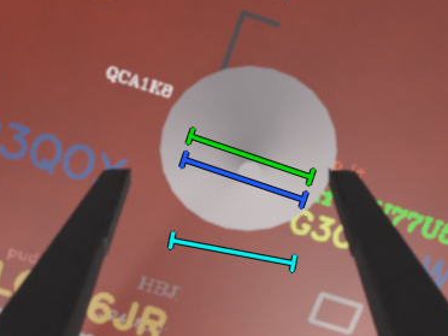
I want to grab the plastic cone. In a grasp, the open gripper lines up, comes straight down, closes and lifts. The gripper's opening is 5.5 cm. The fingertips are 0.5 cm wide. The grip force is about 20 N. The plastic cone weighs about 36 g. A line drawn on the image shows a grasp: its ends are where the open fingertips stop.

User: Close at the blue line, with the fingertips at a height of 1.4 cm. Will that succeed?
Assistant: No.
